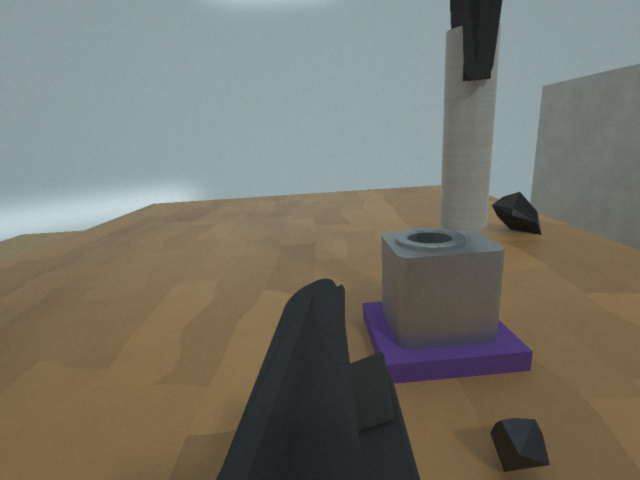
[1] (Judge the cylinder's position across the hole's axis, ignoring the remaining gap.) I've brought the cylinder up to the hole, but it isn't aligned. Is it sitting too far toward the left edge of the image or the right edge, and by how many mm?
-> The right edge, 21.3 mm

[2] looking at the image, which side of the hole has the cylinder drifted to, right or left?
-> right

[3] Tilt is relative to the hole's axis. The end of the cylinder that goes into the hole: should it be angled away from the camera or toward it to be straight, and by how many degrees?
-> Toward the camera, 2°

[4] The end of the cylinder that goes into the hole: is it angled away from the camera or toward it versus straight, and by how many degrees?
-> Away from the camera, 2°

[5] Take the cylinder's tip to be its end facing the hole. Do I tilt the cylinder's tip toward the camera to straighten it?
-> Yes.
